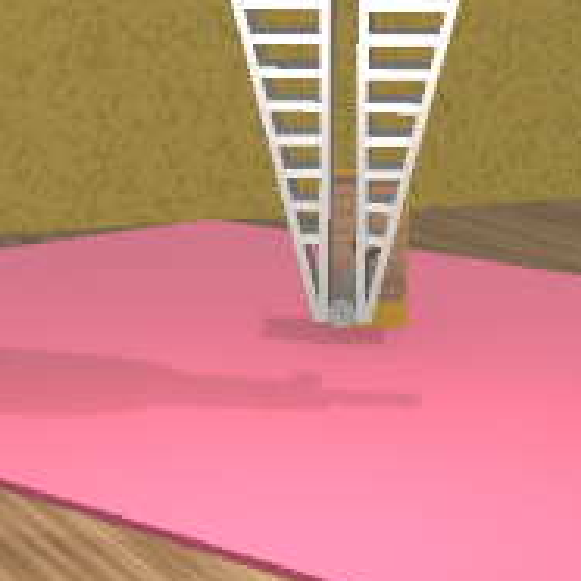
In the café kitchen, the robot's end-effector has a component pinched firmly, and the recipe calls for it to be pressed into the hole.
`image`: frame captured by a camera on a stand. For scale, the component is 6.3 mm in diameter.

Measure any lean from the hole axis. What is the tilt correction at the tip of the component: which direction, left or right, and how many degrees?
Left, 2°

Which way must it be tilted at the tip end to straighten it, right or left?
left

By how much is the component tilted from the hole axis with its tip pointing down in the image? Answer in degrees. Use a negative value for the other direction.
-1

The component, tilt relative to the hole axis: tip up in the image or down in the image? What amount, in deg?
1 degree up

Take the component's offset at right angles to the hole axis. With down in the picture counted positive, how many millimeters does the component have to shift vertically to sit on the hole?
-2 mm

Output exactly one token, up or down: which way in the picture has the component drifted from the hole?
down

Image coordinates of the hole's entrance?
(366, 247)

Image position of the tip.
(352, 279)

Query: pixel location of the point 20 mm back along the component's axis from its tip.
(347, 296)

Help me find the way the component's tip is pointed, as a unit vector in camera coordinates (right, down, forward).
[0.15, -0.15, 0.98]

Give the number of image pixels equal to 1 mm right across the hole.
3.9

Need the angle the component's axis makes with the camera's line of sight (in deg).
12

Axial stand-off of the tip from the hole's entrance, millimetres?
Hard to tell when looking along the axis: about 14 to 71 mm. A side view would help.

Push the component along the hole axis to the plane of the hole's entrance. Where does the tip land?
(357, 254)

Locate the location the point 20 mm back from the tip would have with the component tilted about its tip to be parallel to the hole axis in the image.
(350, 294)
